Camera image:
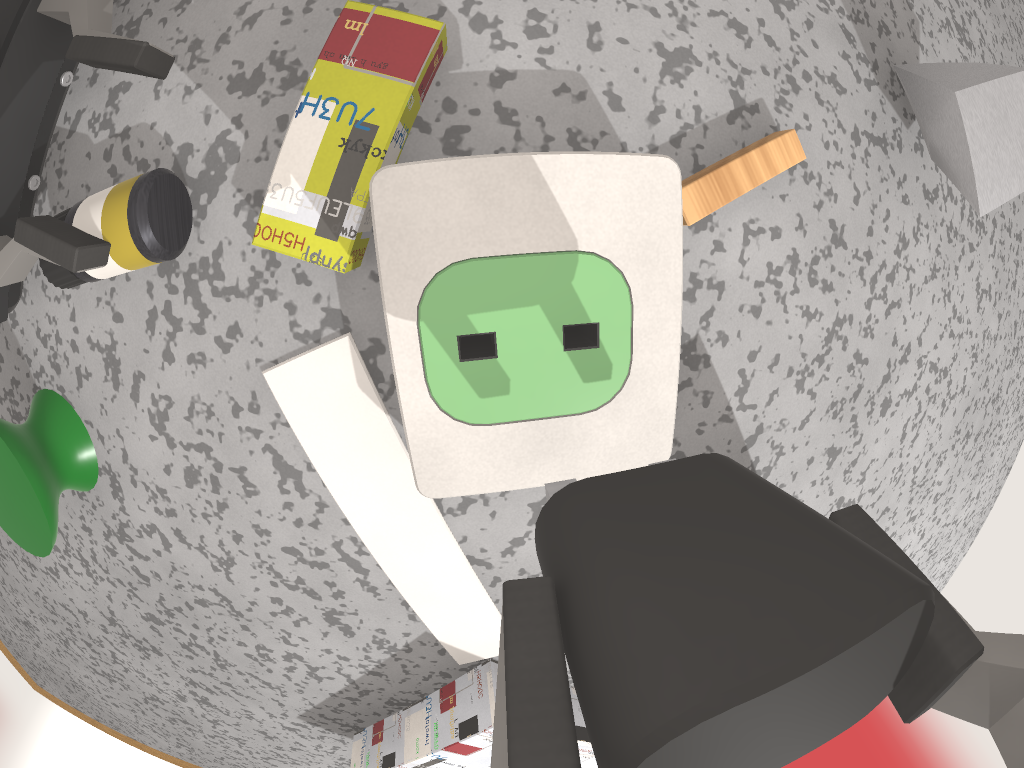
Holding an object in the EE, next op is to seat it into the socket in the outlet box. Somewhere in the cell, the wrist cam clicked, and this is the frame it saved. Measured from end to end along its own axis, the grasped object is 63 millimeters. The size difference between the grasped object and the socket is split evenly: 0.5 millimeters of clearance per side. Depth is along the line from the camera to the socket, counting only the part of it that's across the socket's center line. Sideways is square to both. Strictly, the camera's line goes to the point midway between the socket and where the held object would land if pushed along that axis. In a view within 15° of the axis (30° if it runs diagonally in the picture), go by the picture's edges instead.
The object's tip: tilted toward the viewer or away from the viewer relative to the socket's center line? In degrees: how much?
10° away

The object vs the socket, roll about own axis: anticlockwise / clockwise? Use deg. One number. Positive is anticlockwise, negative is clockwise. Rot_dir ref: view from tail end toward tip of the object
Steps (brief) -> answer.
Across its tip, its midline runs from x=545, y=491 to x=674, y=466
Matched to the socket, that would run from x=544, y=489 to x=674, y=468
So it's rolled about 2° anticlockwise
Final answer: +2

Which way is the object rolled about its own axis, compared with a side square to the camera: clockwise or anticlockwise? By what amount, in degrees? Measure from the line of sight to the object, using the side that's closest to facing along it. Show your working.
Across its tip, its midline runs from x=545, y=491 to x=674, y=466
Square to the camera, that would run from x=559, y=522 to x=664, y=434
So it's rolled about 32° clockwise
Final answer: 32° clockwise

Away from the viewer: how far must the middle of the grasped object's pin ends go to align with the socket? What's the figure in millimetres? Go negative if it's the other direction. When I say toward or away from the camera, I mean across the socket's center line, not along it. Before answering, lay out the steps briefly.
Tip at x=612, y=479, socket at x=530, y=341
Gap along the axis ≈ 15.7 mm
Pushed straight in, it lands at x=591, y=443
Its miss has a component of 118.8 px away from the viewer
Scale that way ≈ 4.06 px/mm
Offset = 118.8 / 4.06 = 29.3 mm
Final answer: -29.3

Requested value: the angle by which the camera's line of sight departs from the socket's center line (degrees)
18

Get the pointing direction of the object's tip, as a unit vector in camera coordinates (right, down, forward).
[-0.09, -0.17, 0.98]

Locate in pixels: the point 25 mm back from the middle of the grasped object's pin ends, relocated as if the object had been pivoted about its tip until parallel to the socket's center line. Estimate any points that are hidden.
x=659, y=562
